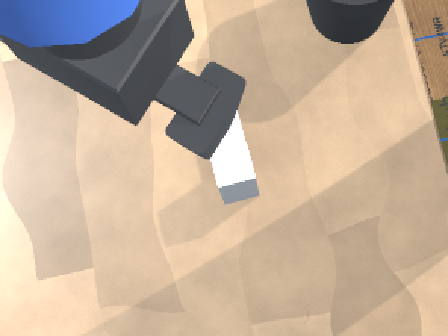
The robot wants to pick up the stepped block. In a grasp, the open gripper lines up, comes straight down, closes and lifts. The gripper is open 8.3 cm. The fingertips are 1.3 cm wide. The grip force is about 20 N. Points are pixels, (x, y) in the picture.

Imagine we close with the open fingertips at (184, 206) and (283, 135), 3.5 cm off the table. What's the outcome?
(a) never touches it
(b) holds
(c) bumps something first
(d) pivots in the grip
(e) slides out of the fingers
b
